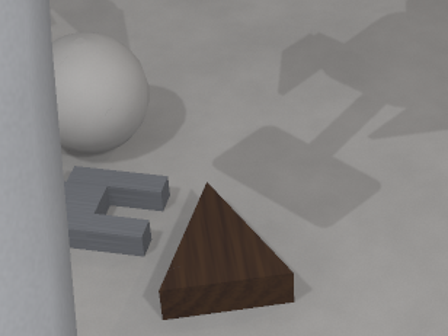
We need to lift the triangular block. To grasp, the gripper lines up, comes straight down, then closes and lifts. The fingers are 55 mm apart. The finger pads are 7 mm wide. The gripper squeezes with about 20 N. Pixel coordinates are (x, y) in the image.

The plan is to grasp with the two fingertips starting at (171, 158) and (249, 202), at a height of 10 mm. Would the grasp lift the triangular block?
No
